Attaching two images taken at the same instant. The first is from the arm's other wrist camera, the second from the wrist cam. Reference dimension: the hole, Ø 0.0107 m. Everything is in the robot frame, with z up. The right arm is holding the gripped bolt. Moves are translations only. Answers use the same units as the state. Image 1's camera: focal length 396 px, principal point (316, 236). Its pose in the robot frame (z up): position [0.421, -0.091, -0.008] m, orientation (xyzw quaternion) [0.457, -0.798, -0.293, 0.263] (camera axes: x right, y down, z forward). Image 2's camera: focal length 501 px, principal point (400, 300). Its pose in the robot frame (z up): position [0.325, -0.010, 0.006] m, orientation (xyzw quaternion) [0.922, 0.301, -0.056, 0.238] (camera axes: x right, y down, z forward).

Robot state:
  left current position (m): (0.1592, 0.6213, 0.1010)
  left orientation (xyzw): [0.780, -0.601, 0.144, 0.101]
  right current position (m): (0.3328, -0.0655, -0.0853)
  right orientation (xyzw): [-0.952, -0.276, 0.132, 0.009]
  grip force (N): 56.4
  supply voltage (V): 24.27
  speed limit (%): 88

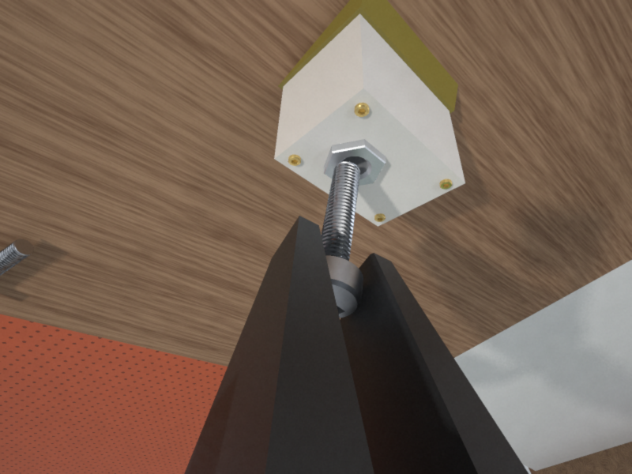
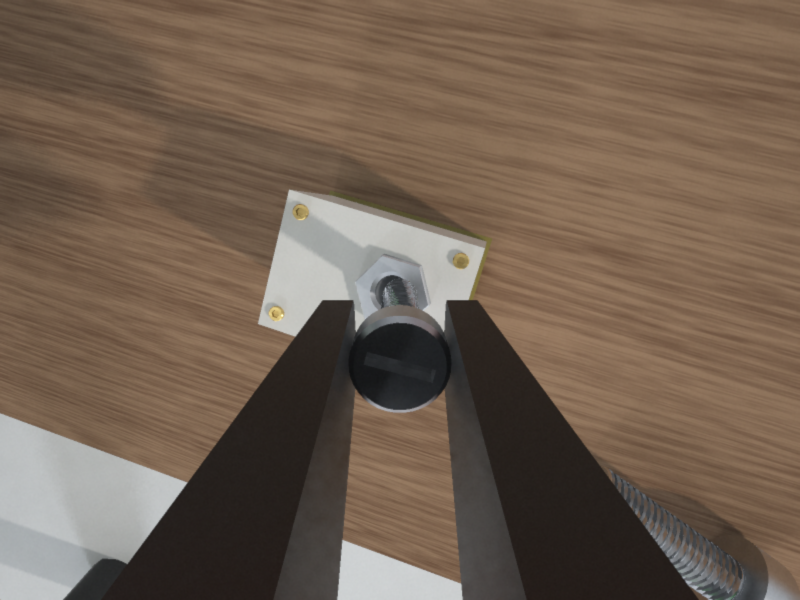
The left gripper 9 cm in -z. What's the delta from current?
(0.0000, 0.0000, -0.0900)
